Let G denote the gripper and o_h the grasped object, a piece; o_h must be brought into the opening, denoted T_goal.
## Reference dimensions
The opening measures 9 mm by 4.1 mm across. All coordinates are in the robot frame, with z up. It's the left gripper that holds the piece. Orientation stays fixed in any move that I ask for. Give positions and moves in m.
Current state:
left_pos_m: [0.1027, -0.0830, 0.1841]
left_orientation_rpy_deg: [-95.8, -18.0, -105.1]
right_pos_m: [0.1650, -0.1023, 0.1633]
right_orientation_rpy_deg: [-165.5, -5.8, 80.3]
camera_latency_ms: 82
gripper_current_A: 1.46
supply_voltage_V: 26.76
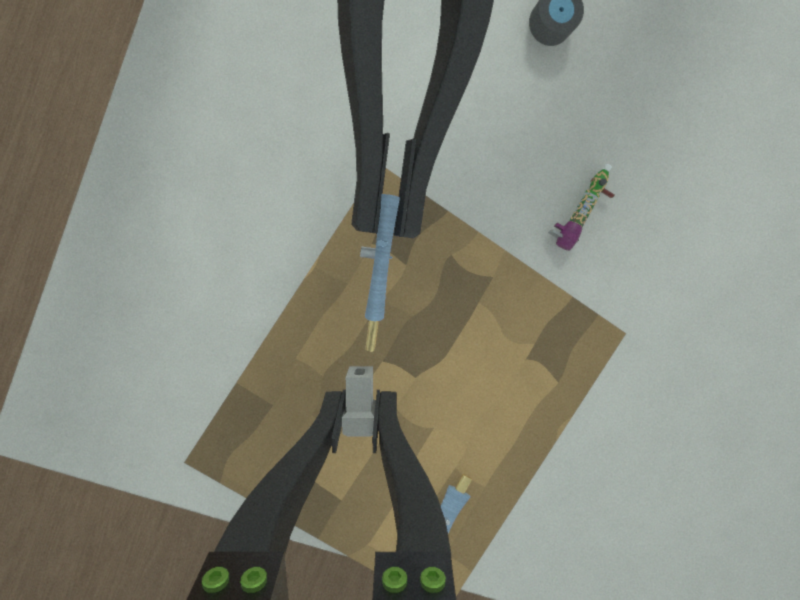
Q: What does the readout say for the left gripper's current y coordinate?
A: -0.0830
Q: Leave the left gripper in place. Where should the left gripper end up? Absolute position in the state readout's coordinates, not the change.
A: [0.1027, -0.0830, 0.1841]
